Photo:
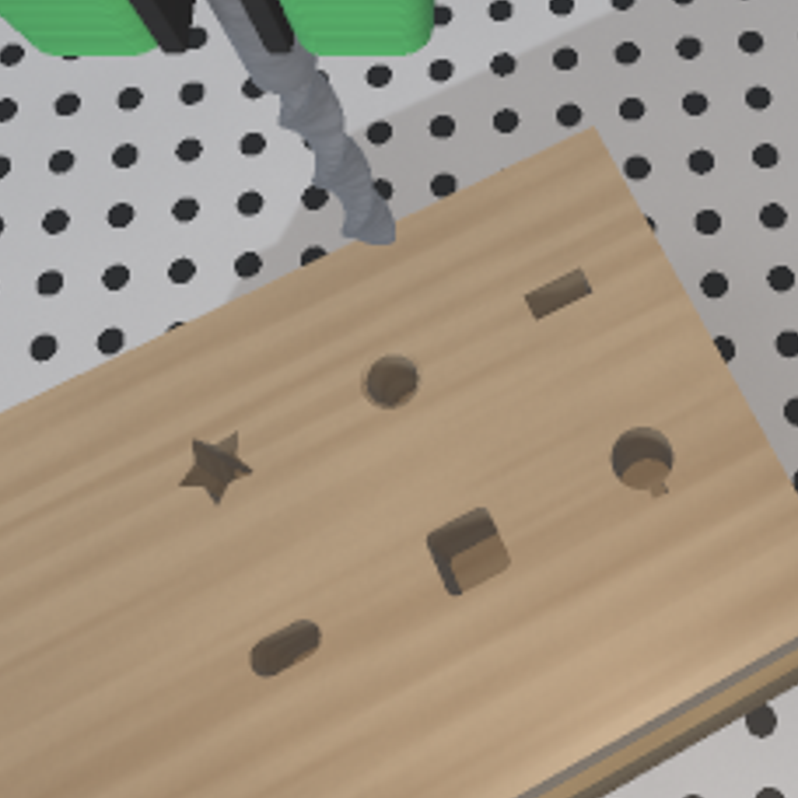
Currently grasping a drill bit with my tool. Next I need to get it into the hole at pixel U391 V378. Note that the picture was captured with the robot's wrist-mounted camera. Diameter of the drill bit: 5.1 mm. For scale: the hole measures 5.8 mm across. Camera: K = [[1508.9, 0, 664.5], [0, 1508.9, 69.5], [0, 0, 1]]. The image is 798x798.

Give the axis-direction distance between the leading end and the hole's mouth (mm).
28.4
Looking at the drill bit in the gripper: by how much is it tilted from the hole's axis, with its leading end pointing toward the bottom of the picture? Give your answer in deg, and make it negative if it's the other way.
-1
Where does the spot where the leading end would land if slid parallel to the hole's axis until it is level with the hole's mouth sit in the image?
(421, 319)
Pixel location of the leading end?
(371, 232)
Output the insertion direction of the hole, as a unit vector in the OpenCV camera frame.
[0.03, 0.44, 0.90]
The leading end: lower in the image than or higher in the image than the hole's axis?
higher
